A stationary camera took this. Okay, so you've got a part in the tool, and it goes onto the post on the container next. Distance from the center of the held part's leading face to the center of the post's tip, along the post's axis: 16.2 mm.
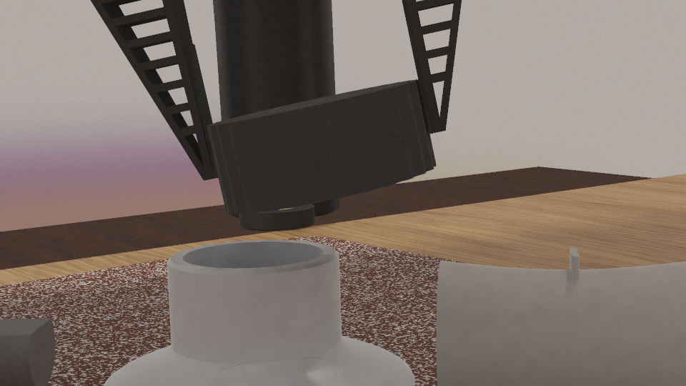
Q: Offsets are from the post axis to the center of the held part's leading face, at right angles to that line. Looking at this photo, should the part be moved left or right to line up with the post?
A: It should be moved left.

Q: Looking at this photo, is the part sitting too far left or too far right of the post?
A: It's sitting too far right.

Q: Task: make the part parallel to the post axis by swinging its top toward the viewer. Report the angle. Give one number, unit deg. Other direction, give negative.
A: 1

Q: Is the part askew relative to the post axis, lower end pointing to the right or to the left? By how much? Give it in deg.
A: 10° right

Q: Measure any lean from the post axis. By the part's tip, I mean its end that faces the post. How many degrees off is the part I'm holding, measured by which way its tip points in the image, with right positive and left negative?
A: 10°

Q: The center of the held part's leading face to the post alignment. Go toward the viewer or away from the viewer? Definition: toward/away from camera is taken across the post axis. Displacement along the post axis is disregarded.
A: Away

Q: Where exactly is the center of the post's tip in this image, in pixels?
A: x=253, y=254

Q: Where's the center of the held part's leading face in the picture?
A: x=331, y=187

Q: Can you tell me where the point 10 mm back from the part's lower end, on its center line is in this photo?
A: x=320, y=140

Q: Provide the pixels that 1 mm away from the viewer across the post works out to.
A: 0.8

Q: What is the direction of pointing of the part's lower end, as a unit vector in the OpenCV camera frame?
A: [0.21, 0.97, 0.11]

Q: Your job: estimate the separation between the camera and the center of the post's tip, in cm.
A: 25.0 cm

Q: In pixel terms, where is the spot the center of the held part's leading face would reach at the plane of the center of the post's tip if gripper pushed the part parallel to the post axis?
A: x=333, y=263
